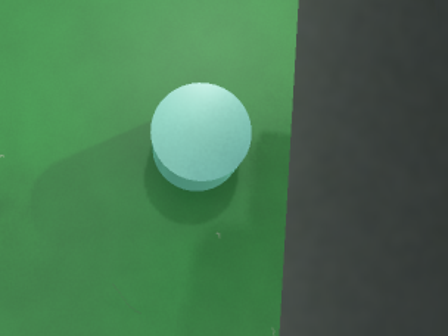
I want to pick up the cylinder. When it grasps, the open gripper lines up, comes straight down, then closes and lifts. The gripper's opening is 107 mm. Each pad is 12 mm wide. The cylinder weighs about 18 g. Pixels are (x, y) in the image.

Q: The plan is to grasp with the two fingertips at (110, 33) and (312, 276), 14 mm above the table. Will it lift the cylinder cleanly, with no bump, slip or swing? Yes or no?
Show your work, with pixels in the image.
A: Way in: clear.
The fingers overlap it by 12 mm from their tips.
Width at the pads: 31 mm
Once gripped, the pads press on it head-on.
Weight: about 18 g
Center of mass: (198, 139), 0 mm horizontally from the middle of where it's gripped
The pads can hold that.
Answer: Yes
